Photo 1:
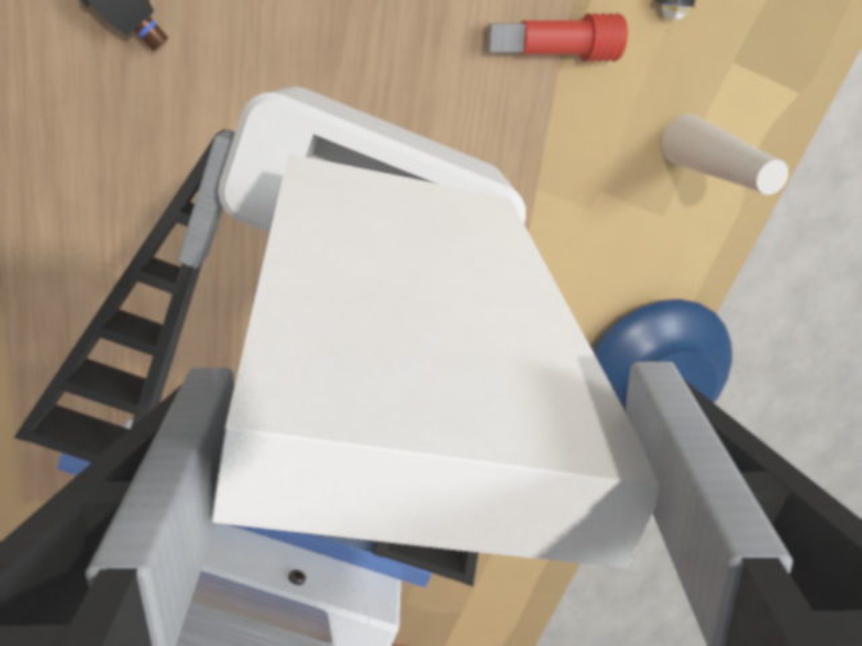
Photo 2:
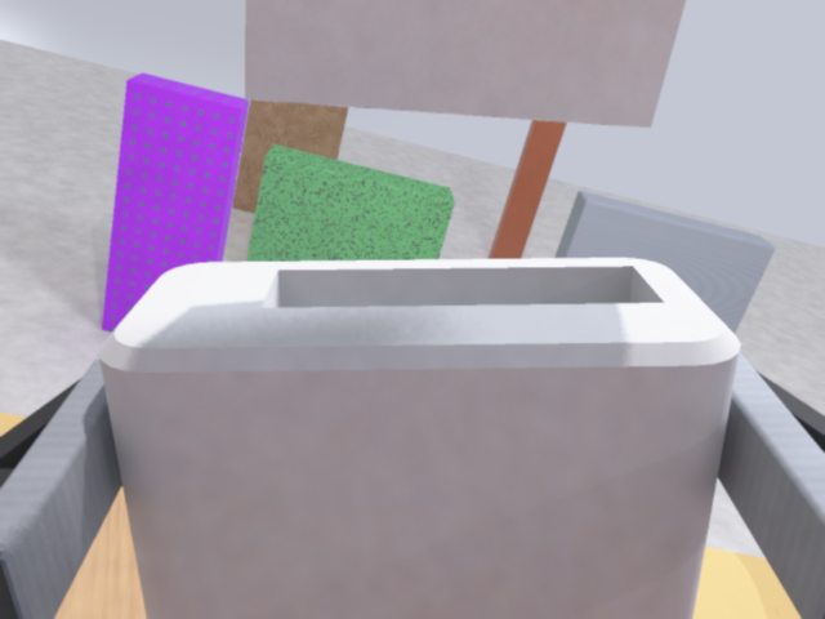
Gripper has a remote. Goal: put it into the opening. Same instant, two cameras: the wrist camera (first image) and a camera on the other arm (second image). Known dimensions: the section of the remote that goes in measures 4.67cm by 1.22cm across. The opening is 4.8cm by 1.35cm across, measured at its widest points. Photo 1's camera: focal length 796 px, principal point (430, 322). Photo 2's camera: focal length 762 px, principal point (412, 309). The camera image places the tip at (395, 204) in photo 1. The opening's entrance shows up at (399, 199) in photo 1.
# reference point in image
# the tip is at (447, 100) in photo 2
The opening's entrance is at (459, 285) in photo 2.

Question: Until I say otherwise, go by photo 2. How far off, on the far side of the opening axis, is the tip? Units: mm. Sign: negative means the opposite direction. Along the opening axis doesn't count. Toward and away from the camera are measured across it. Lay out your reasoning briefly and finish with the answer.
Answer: Tip at (447, 100), opening at (459, 285)
Gap along the axis ≈ 22.5 mm
Pushed straight in, it lands at (445, 279)
Its miss has a component of 6.1 px away from the camera
Scale that way ≈ 2.71 px/mm
Offset = 6.1 / 2.71 = 2.3 mm
Final answer: 2.3

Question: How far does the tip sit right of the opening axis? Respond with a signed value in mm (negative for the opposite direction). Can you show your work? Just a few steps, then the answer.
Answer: Tip at (447, 100), opening at (459, 285)
Gap along the axis ≈ 22.5 mm
Pushed straight in, it lands at (445, 279)
Its miss has a component of 13.7 px left
Scale that way ≈ 7.82 px/mm
Offset = 13.7 / 7.82 = 1.8 mm
Final answer: -1.8

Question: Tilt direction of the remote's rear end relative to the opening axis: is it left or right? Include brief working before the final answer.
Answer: Tip at (447, 100)
10 mm back along its center line: (460, 10)
If it were straight, that would be at (448, 9)
The difference has a component of 11.6 px right
At about 8.9 px/mm, that's 11.6 / 8.9 = 1.3 mm
Its rear end leans asin(1.3 / 10) = 7° that way, so its tip points left
Final answer: right

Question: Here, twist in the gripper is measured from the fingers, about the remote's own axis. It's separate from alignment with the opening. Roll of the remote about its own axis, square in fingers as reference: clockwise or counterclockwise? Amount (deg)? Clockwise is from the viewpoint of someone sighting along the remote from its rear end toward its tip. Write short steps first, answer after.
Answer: Across its tip, its midline runs from (245, 85) to (629, 113)
Square in the fingers, that would run from (251, 98) to (607, 101)
So it's rolled about 14° clockwise
Final answer: 14 deg clockwise

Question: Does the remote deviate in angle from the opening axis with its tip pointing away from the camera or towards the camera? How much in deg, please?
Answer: 7 deg away

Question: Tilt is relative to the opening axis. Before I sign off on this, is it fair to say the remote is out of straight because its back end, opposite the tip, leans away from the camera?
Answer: No

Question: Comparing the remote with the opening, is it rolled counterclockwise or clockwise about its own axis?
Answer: counterclockwise
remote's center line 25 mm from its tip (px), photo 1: (403, 250)
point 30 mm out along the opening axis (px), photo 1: (398, 224)
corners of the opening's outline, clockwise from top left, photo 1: (313, 133), (503, 209), (481, 261), (294, 188)
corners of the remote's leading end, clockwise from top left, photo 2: (246, 71), (610, 100), (650, 128), (244, 99)
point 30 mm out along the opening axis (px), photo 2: (463, 33)
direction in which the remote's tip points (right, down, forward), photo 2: [-0.12, 0.86, 0.49]
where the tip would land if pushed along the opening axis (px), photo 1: (396, 187)
